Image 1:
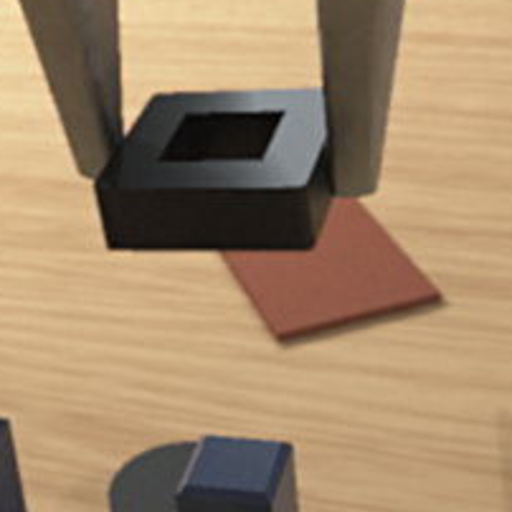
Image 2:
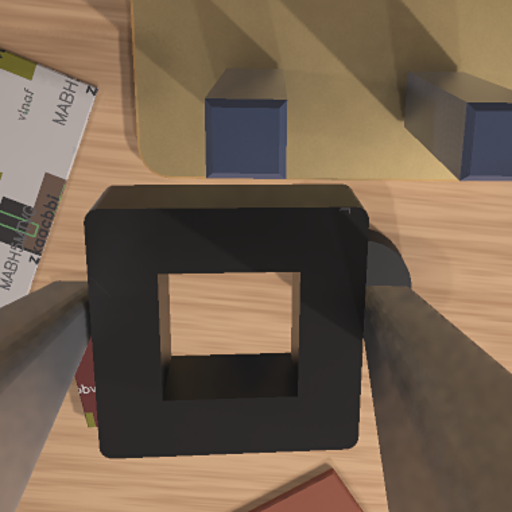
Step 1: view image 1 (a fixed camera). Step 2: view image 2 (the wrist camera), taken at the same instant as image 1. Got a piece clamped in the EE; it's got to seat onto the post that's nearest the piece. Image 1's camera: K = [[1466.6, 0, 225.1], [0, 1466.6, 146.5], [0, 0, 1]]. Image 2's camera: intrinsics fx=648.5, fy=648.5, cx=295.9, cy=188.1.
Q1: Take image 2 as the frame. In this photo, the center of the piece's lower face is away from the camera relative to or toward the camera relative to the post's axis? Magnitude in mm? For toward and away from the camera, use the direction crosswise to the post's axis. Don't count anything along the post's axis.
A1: 13.3 mm away
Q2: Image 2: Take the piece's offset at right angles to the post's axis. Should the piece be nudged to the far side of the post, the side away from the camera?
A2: No
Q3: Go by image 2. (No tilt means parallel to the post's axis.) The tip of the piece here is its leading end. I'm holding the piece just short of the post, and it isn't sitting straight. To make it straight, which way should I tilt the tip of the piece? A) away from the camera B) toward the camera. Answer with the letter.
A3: B
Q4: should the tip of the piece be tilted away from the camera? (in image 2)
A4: no
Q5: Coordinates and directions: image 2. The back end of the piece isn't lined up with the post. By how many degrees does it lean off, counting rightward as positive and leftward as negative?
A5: +3°
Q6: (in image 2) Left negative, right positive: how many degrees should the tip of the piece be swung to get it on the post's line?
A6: 3°
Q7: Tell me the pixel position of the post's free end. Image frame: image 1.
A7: [234, 462]
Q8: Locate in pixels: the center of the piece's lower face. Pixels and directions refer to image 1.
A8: [233, 197]
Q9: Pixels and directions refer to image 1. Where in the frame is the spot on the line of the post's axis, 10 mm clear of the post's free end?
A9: [228, 412]
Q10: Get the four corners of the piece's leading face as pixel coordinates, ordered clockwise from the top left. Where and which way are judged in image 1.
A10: [164, 150], [353, 147], [314, 253], [103, 252]
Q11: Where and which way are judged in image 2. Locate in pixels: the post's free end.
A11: [245, 141]
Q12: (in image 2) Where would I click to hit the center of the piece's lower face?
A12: [231, 299]
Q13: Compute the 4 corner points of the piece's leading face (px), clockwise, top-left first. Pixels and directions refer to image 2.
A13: [102, 184], [353, 183], [344, 400], [116, 408]
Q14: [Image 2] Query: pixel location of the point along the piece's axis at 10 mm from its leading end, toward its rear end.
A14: [230, 333]
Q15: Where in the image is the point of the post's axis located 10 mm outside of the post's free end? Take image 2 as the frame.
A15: [243, 152]
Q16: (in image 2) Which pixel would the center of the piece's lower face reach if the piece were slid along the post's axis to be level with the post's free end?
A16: [244, 207]
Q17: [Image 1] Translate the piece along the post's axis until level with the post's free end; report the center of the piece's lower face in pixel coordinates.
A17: [254, 412]
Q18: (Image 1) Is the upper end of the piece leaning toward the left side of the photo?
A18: Yes
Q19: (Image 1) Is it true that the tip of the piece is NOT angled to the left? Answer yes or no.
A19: yes
